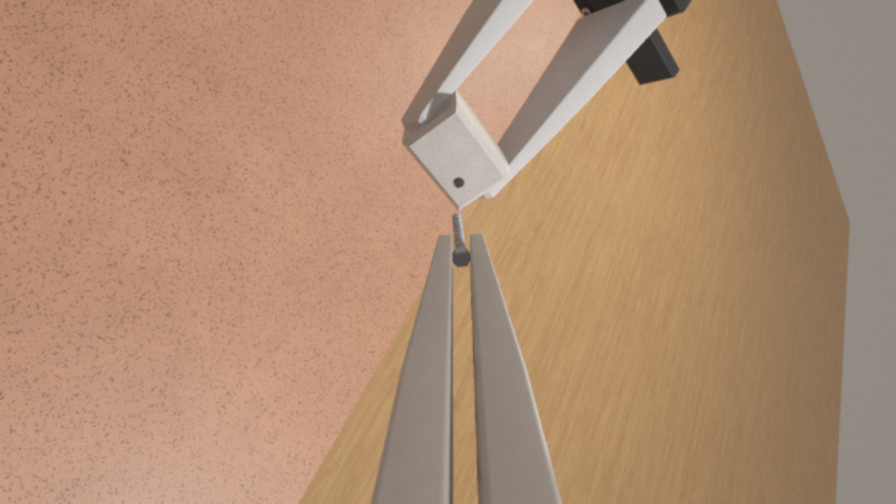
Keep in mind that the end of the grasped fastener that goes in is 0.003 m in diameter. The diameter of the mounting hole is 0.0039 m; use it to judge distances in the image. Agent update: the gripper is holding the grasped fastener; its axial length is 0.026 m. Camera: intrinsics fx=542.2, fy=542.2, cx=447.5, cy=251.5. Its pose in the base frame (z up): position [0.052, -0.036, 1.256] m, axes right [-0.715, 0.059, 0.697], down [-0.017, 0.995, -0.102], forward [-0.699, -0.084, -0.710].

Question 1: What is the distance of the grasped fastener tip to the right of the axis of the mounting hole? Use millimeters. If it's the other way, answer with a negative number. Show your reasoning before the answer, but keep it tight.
Tip at (456, 217), mounting hole at (458, 182)
Gap along the axis ≈ 17.7 mm
Pushed straight in, it lands at (455, 191)
Its miss has a component of 3.9 px to the left
Scale that way ≈ 3.02 px/mm
Offset = 3.9 / 3.02 = 1.3 mm
=> -1.3

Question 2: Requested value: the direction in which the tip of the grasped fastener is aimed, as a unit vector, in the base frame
[-0.58, -0.56, -0.60]

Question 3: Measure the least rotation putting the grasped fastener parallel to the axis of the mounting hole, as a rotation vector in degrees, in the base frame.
[-3, 1, 2]

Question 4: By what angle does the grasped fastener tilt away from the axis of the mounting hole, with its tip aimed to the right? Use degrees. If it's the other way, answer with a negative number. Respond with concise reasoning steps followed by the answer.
Tip at (456, 217)
20 mm back along its center line: (460, 248)
If it were straight, that would be at (458, 253)
The difference has a component of 1.9 px to the right
At about 3.65 px/mm, that's 1.9 / 3.65 = 0.5 mm
Its tail end leans asin(0.5 / 20) = 1° that way, so its tip points to the left
=> -1

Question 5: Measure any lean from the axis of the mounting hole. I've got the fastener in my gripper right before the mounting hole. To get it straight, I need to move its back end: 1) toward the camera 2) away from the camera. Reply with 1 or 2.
2

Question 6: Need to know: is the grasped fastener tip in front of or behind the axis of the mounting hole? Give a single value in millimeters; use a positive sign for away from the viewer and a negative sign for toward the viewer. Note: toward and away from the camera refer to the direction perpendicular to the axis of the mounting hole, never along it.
3.1

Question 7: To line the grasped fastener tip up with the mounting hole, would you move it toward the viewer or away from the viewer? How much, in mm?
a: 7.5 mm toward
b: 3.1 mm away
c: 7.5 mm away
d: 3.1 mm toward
d

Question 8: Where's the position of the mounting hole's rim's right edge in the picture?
(464, 182)

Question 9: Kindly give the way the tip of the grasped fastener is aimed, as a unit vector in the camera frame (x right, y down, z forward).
[-0.03, -0.48, 0.88]

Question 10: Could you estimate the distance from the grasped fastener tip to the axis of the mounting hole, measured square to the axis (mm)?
3.4 mm
